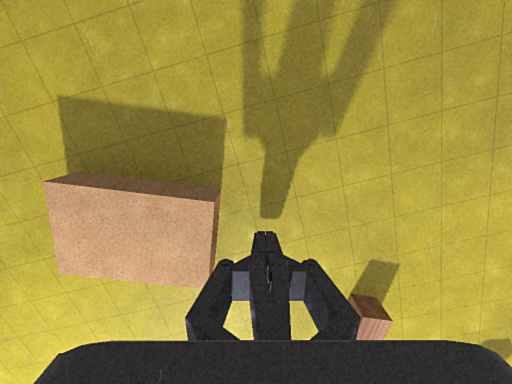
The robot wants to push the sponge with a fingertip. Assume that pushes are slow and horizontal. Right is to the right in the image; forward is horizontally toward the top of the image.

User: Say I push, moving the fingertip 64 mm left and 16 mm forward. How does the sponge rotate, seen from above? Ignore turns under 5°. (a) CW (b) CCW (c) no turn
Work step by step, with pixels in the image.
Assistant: The push goes from (264, 244) to (164, 222).
In the image, it goes mostly left.
The center of mass is at (143, 229).
The push's line passes above the center of mass.
Pushing left, above the center of mass, turns it counterclockwise.
Answer: b
